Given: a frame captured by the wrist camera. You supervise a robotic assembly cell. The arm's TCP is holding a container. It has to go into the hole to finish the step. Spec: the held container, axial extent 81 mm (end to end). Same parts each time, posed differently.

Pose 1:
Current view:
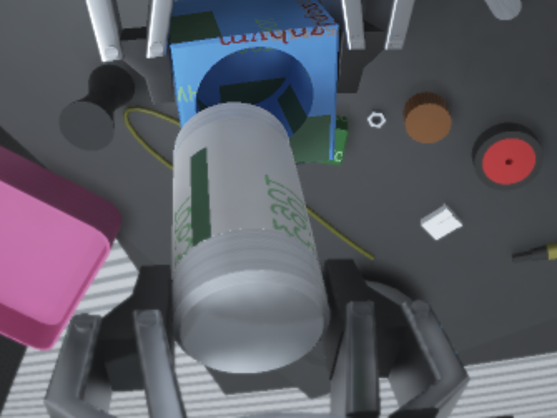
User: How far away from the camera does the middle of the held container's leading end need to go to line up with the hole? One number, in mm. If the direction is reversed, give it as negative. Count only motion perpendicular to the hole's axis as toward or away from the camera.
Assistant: -10

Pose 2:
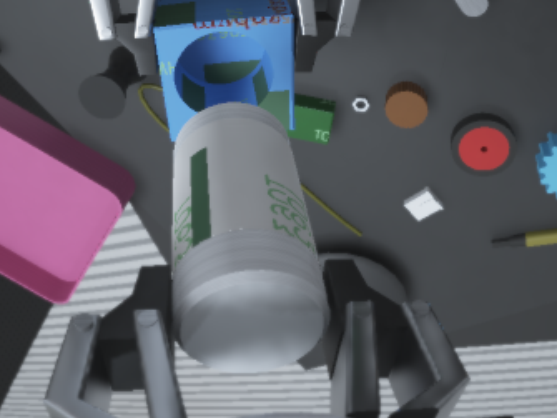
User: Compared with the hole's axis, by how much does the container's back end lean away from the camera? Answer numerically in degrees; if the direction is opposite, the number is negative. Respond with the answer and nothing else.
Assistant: 0
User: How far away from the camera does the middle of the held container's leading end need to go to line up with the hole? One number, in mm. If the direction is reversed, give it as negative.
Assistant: 0

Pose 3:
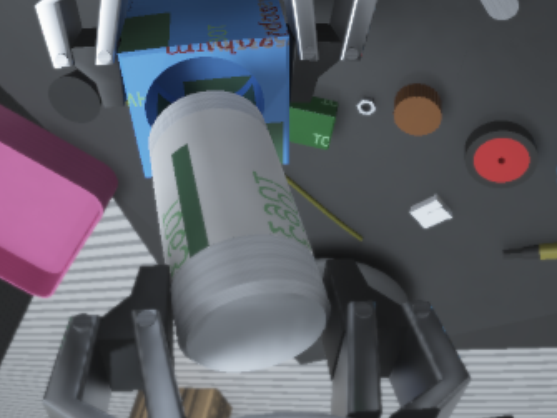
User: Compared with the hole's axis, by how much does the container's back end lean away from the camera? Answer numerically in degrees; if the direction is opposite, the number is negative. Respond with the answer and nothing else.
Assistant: 0
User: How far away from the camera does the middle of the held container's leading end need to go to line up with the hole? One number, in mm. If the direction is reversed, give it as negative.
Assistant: -3

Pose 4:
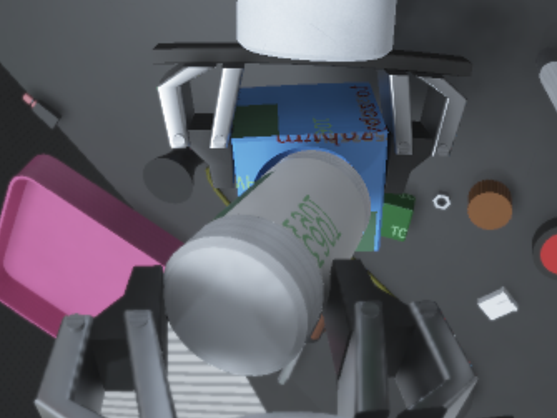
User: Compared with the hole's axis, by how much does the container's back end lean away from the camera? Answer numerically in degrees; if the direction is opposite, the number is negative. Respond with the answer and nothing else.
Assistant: -17
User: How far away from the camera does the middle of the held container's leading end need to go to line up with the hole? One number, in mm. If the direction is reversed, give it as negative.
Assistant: 5

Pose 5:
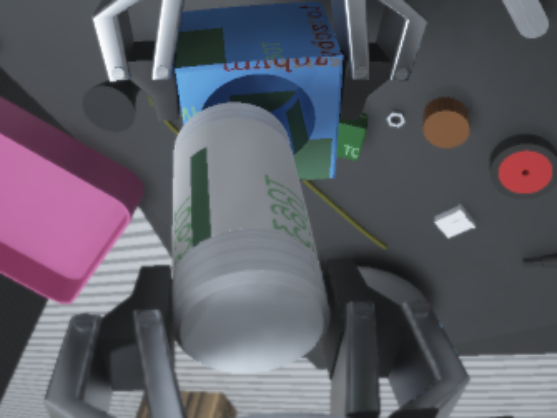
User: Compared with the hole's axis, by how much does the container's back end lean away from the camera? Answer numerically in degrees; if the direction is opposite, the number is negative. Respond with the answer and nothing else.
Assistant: -5
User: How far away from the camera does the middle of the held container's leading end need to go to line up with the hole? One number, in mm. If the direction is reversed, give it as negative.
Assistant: -1

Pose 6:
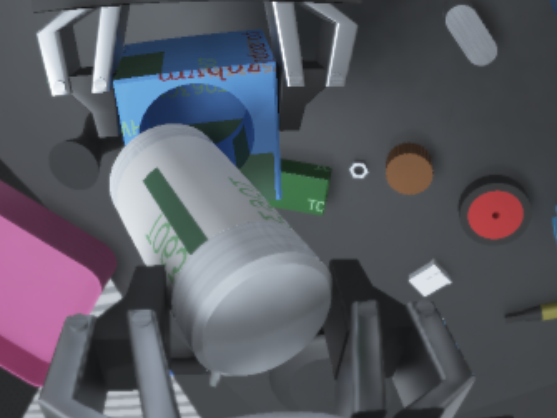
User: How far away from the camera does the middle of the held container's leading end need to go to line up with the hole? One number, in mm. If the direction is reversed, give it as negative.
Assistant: -8

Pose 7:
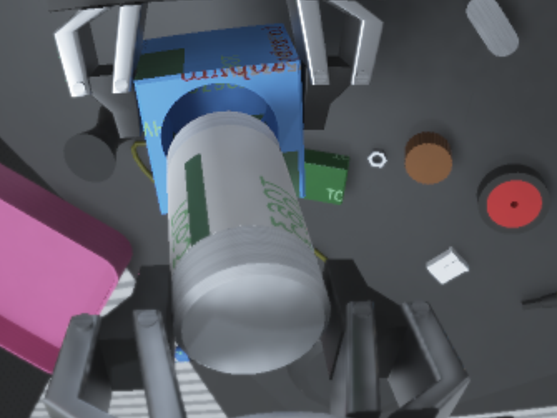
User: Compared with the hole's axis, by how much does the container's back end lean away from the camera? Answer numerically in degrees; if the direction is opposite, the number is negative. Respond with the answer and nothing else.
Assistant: 1
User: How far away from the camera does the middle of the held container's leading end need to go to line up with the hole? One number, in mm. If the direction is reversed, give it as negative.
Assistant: -5

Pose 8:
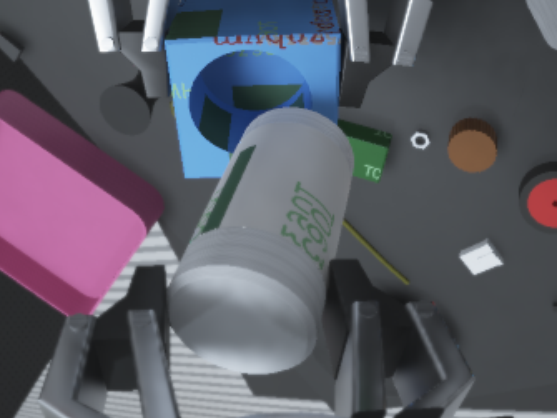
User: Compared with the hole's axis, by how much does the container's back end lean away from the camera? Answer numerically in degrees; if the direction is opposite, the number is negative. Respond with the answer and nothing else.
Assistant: -1
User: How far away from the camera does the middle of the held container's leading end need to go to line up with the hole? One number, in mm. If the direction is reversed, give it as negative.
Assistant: -16
